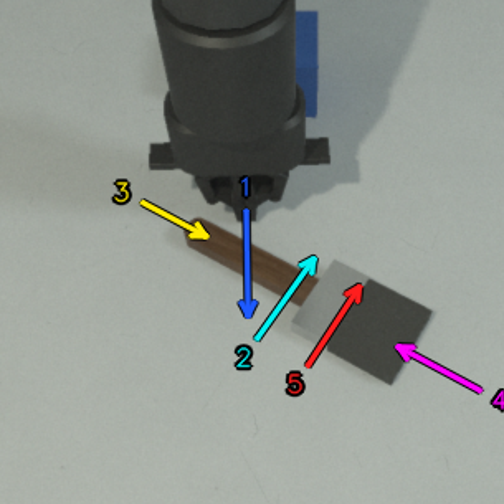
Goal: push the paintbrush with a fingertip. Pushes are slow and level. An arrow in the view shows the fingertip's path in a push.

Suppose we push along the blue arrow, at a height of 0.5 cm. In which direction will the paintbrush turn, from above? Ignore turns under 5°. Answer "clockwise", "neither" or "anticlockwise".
anticlockwise

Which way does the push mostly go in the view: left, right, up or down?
down

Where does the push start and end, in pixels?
From (246, 210) to (248, 315)
